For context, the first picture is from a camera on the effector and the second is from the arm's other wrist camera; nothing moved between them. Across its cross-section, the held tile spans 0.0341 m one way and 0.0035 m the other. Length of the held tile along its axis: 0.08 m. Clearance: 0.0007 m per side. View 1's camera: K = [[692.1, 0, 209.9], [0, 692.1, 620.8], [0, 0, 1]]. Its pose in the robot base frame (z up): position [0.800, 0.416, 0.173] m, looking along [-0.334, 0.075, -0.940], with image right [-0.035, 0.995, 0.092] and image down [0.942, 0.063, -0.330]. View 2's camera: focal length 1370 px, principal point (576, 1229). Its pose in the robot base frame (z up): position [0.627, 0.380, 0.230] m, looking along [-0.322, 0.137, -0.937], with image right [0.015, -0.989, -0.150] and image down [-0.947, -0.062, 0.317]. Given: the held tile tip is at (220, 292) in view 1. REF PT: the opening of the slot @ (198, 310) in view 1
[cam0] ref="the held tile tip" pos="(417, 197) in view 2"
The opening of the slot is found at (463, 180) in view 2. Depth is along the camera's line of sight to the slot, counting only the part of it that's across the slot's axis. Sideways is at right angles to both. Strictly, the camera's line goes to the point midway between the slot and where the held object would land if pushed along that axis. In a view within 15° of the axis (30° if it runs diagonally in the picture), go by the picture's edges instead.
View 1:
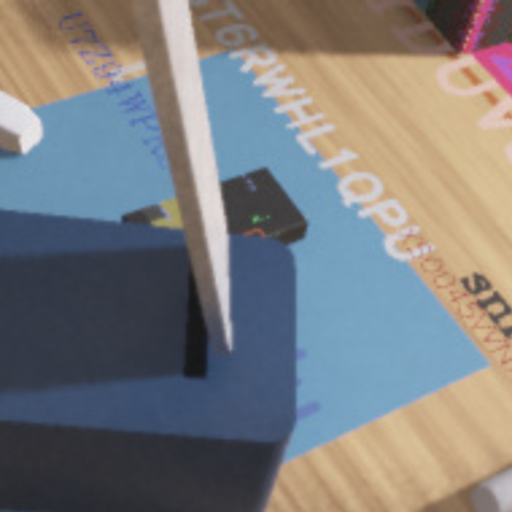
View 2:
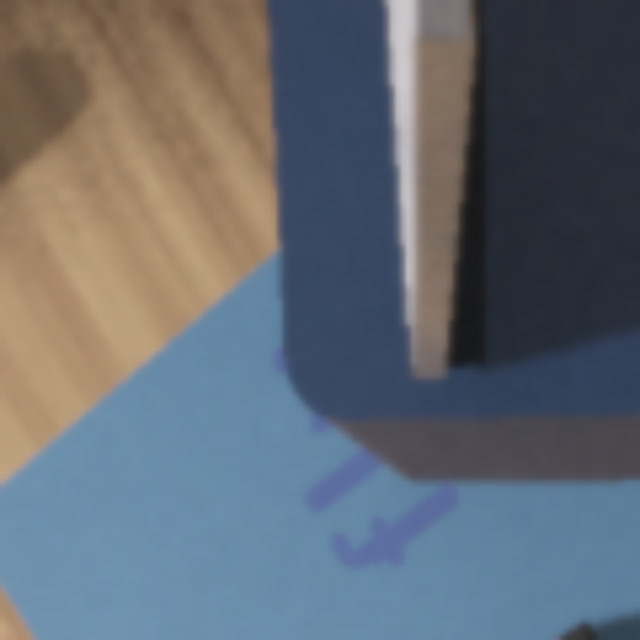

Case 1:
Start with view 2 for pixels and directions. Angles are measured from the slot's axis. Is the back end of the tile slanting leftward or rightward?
It slants rightward.
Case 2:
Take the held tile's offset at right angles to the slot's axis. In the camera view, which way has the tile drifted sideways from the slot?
To the left
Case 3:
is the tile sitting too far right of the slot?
no
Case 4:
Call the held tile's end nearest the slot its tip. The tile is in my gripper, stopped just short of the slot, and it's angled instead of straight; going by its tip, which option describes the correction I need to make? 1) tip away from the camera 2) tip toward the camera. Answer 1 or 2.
2
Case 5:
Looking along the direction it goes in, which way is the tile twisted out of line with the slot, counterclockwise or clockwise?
It's twisted 3° counterclockwise out of line.
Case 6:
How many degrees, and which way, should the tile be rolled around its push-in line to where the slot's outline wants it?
3° clockwise.
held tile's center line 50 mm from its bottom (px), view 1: (167, 22)
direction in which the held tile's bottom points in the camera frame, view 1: [0.17, 0.35, 0.92]
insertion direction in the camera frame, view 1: [-0.09, 0.33, 0.94]
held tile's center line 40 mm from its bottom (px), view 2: (418, 14)
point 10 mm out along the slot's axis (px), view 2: (441, 140)
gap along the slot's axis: 3.1 mm
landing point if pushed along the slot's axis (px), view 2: (424, 208)
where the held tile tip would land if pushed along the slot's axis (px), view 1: (219, 303)
